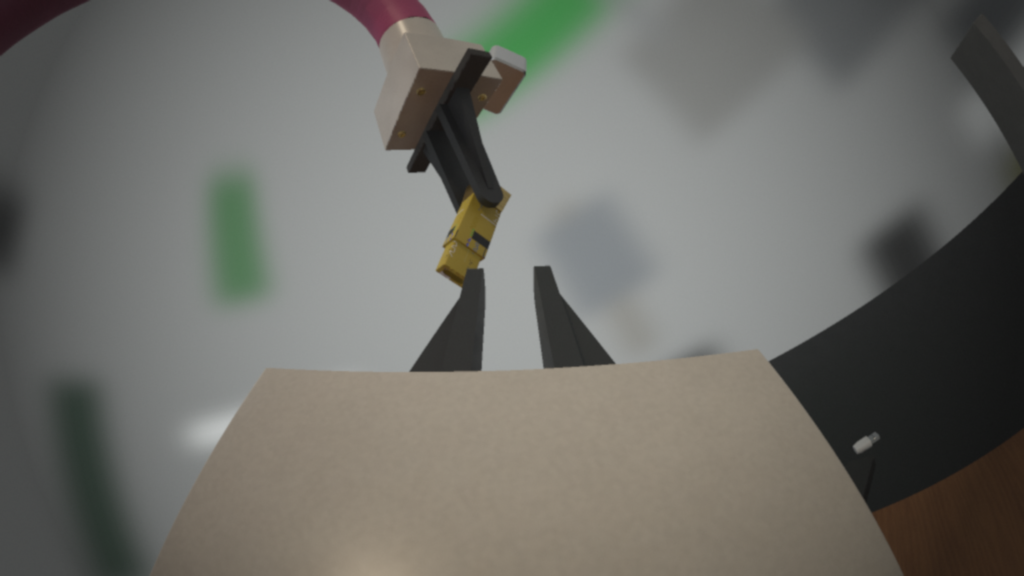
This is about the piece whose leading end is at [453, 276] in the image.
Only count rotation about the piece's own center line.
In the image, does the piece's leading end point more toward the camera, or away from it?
toward

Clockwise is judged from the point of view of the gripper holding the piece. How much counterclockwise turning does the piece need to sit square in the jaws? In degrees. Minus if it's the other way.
-10
